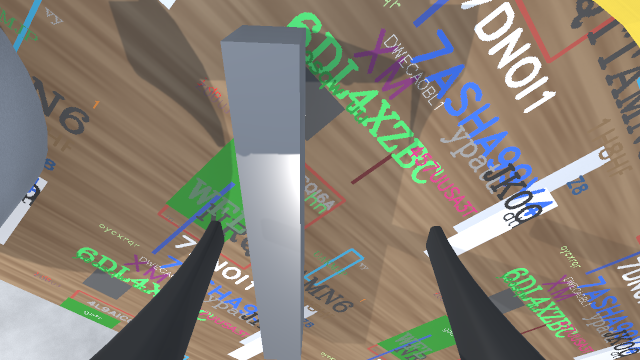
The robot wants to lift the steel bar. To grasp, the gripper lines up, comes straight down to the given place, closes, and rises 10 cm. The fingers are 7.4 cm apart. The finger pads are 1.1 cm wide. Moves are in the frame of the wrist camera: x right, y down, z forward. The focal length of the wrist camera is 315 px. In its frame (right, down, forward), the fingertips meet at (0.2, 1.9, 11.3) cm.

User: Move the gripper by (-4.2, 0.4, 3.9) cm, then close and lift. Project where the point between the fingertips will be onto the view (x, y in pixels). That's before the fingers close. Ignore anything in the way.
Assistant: (237, 227)

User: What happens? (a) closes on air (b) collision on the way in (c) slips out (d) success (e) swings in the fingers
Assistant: d

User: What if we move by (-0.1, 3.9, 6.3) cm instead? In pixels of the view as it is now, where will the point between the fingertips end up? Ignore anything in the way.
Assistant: (322, 284)

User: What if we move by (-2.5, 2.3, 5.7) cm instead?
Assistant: (277, 257)

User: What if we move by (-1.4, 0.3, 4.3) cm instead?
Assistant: (296, 225)
